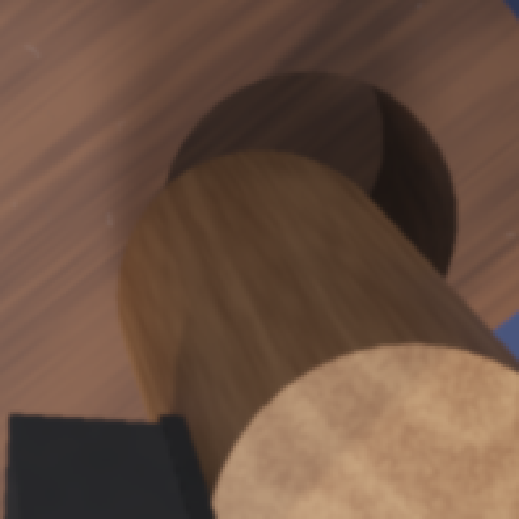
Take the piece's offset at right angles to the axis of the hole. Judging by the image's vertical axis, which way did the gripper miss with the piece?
Down
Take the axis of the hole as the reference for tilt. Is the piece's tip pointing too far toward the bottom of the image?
Yes
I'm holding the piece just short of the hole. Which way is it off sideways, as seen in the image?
Left.
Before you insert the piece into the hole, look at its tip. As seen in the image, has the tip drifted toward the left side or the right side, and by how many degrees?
The right side, 2.1 degrees
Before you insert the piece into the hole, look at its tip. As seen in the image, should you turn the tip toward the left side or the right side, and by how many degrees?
The left side, 2.1 degrees
